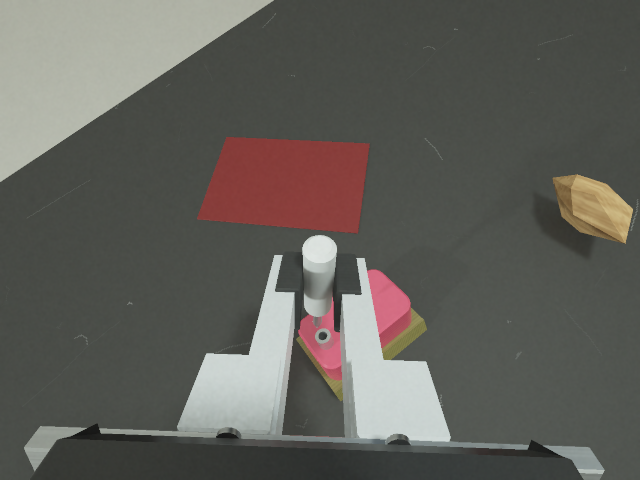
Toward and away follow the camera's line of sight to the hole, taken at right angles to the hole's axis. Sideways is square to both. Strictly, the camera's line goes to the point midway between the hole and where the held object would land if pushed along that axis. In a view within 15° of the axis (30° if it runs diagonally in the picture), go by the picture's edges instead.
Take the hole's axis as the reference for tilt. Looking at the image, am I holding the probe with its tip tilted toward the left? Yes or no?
Yes

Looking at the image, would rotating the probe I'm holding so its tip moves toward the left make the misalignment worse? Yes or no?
Yes

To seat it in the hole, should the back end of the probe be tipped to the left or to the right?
left

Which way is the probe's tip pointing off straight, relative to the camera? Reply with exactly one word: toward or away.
away

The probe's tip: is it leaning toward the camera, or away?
away
